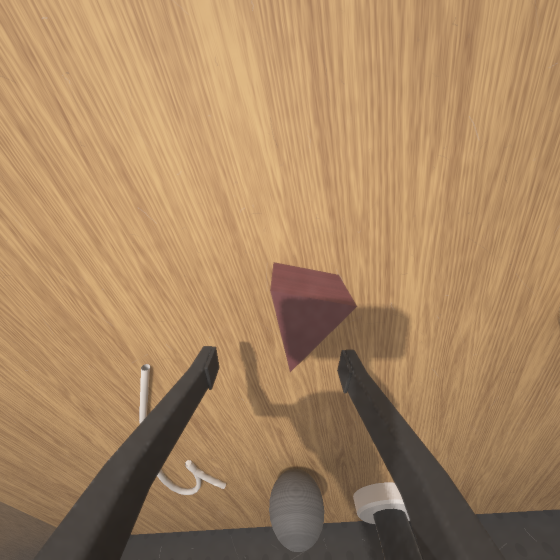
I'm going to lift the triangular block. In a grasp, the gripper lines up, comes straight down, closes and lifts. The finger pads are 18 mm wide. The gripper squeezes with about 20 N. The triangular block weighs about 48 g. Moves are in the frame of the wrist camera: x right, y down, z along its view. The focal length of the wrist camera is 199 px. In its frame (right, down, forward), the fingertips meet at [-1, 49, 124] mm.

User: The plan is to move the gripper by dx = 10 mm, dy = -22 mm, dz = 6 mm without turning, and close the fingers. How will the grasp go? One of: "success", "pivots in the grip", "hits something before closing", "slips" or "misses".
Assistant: success
